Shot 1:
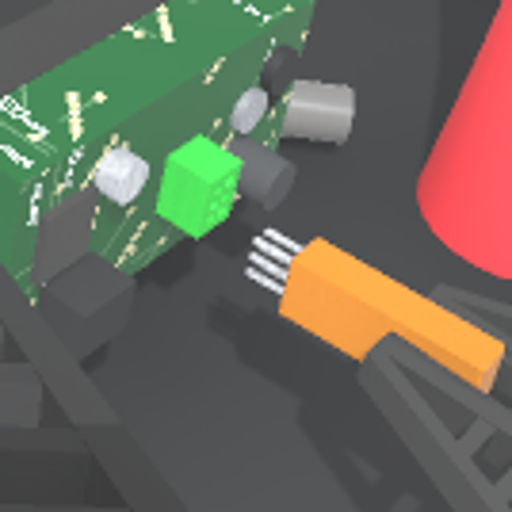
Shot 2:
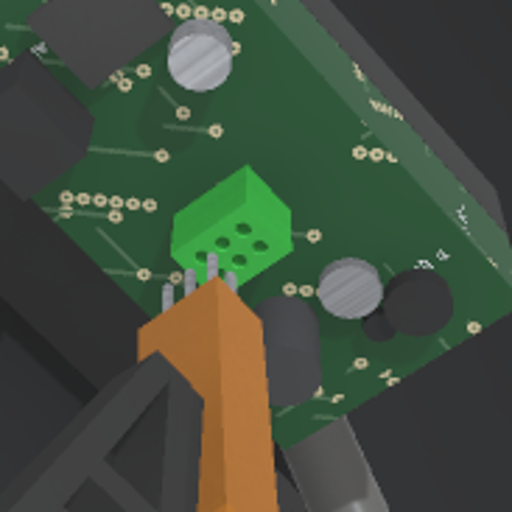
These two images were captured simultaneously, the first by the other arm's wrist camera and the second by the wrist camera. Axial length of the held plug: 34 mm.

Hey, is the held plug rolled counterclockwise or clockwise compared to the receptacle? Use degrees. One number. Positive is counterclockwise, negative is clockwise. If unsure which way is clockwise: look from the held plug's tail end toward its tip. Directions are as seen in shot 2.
-1
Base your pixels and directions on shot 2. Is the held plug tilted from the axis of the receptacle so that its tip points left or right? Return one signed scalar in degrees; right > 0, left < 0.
-3
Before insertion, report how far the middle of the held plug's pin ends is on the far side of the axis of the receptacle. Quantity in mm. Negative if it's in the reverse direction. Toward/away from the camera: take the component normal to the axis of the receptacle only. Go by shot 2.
-3
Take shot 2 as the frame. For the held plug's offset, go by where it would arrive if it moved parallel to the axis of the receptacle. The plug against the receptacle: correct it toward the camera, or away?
away
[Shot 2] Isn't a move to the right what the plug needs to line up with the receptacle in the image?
Yes
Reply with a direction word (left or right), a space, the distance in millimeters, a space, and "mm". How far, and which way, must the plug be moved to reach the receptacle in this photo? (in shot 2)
right 3 mm
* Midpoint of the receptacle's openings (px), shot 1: [220, 200]
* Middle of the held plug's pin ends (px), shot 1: [257, 251]
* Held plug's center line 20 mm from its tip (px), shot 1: [390, 328]
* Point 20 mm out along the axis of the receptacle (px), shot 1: [344, 281]
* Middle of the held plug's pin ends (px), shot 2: [199, 282]
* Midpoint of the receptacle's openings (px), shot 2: [230, 252]
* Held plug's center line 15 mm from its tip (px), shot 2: [201, 389]
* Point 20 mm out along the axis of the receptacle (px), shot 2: [225, 388]
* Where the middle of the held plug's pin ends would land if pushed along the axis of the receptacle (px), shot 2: [203, 227]
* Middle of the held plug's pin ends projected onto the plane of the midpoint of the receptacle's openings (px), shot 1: [201, 214]
